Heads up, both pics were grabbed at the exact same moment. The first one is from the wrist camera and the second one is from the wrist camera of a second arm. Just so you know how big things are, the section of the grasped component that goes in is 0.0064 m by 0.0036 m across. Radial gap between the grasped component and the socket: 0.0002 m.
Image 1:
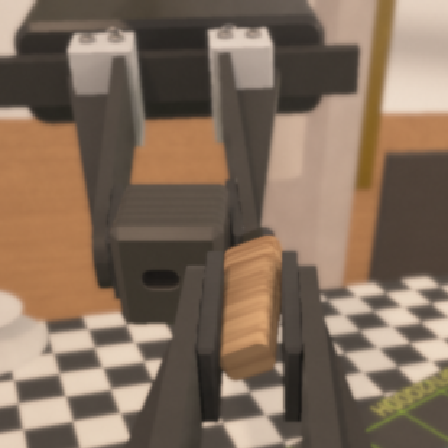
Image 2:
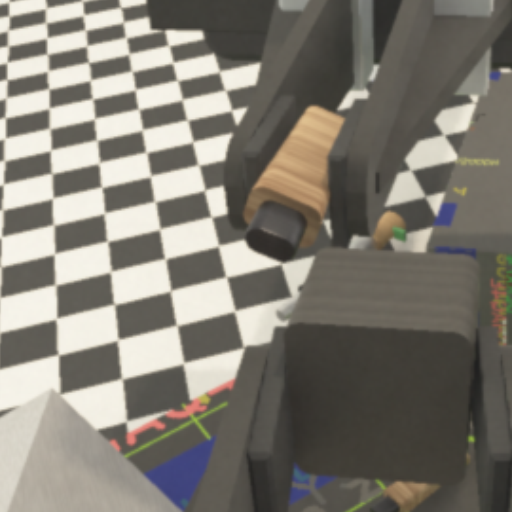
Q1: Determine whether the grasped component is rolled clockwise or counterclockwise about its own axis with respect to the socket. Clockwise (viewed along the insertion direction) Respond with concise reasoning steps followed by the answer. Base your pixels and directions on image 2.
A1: Across its tip, its midline runs from x=244, y=235 to x=294, y=255
Matched to the socket, that would run from x=243, y=243 to x=295, y=247
So it's rolled about 22° counterclockwise
Answer: Counterclockwise
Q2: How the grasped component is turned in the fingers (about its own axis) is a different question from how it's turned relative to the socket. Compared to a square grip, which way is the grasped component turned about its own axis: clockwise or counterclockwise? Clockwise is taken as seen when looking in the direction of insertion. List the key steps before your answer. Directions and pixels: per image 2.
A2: Across its tip, its midline runs from x=244, y=235 to x=294, y=255
Square in the fingers, that would run from x=243, y=243 to x=295, y=247
So it's rolled about 22° counterclockwise
Answer: Counterclockwise
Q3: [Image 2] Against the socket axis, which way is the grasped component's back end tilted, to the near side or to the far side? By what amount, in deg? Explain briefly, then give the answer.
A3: Tip at x=269, y=245
30 mm back along its center line: x=320, y=139
If it were straight, that would be at x=317, y=148
The difference has a component of 10.1 px to the near side
At about 6.58 px/mm, that's 10.1 / 6.58 = 1.5 mm
Its back end leans asin(1.5 / 30) = 3° that way, so its tip points to the far side
Answer: Near side, 3°
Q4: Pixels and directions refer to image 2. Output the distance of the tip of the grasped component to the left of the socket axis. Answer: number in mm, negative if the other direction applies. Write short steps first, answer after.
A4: Tip at x=269, y=245, socket at x=411, y=315
Gap along the axis ≈ 0.2 mm
Pushed straight in, it lands at x=269, y=246
Its miss has a component of 157.1 px left
Scale that way ≈ 8.37 px/mm
Offset = 157.1 / 8.37 = 18.8 mm
Answer: 18.8
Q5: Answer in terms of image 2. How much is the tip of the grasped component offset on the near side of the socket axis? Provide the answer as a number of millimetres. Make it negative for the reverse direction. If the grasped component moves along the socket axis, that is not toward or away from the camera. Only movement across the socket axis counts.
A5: 2.4
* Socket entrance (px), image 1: x=160, y=280
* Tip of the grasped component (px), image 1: x=256, y=238
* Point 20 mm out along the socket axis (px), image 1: x=144, y=352
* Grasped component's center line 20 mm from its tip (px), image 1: x=252, y=302
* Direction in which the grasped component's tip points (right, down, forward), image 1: [0.01, -0.57, 0.82]
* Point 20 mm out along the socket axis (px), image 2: x=427, y=240
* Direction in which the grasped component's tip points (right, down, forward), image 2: [-0.13, 0.64, -0.75]
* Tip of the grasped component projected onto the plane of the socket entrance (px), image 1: x=256, y=237
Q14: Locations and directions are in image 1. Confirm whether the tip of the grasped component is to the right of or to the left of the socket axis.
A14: Right
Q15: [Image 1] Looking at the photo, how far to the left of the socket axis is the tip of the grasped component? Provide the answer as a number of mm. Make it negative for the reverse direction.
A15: -15.2
